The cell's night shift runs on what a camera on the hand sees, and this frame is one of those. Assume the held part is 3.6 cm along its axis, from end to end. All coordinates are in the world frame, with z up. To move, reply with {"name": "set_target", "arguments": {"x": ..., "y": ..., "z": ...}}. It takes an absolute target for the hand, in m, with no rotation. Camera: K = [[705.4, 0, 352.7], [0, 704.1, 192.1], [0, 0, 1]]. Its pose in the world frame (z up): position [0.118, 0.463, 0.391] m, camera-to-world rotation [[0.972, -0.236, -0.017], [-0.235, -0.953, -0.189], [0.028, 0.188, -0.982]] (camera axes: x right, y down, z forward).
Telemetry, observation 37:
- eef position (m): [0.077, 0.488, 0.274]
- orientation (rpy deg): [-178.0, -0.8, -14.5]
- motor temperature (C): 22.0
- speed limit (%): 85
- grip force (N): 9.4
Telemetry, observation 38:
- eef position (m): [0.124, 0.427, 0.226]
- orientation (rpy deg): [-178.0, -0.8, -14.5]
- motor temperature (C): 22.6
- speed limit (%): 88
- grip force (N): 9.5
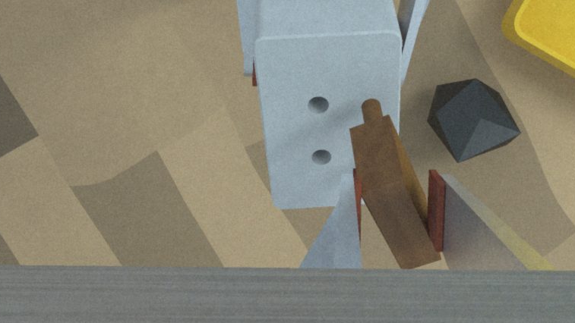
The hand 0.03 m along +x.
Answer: {"name": "set_target", "arguments": {"x": 0.154, "y": 0.427, "z": 0.226}}
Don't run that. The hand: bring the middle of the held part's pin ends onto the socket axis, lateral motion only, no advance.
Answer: {"name": "set_target", "arguments": {"x": 0.108, "y": 0.428, "z": 0.225}}
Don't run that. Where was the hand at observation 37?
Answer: [0.077, 0.488, 0.274]
